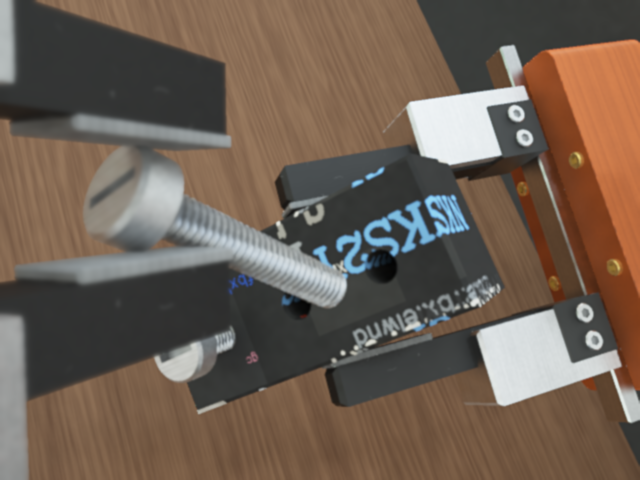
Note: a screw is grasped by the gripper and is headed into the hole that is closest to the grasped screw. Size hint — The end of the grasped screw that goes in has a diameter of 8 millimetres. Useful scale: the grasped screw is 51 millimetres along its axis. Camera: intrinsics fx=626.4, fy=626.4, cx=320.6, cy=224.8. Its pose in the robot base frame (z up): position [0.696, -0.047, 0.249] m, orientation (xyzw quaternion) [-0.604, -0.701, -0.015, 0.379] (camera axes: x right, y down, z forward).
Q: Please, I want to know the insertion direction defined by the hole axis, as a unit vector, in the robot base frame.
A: [-0.49, 0.78, -0.38]
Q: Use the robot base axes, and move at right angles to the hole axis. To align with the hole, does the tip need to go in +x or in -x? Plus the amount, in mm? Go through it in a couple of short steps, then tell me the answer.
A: Move down in the image ≈ -1.5 mm, along [0.87, 0.46, -0.18]
Move away from the camera ≈ -0.4 mm, along [0.03, -0.42, -0.91]
x: -1.5 × 0.87 + -0.4 × 0.03 = -1.3 mm
Answer: -x, 1.3 mm
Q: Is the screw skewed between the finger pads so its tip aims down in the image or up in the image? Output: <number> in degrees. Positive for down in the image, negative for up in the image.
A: 23
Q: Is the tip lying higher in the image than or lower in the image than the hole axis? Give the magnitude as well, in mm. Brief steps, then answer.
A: Tip at (331, 289), hole at (380, 266)
Gap along the axis ≈ 28.2 mm
Pushed straight in, it lands at (381, 273)
Its miss has a component of 6.3 px down in the image
Scale that way ≈ 4.22 px/mm
Offset = 6.3 / 4.22 = 1.5 mm
Answer: lower, 1.5 mm
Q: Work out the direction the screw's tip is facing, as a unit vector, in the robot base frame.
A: [-0.05, 0.95, -0.31]
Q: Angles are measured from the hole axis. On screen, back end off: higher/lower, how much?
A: Higher, 27°
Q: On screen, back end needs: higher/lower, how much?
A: Lower, 27°
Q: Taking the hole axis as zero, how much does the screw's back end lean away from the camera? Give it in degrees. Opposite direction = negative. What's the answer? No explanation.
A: 8
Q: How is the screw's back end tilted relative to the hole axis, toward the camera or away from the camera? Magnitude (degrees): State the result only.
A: away, 8 degrees
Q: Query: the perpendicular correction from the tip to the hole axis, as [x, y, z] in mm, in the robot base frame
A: [-1.3, -0.5, 0.6]
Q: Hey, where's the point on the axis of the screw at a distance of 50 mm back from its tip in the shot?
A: (116, 190)
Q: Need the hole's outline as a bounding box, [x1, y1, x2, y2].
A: [364, 249, 397, 284]
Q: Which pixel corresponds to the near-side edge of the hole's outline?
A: (396, 261)
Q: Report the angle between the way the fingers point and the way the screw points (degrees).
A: 28 degrees
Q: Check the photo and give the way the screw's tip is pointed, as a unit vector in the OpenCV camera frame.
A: [0.62, 0.35, 0.70]
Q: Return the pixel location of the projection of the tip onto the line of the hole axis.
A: (330, 281)
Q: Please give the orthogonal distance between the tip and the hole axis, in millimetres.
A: 1.5 mm
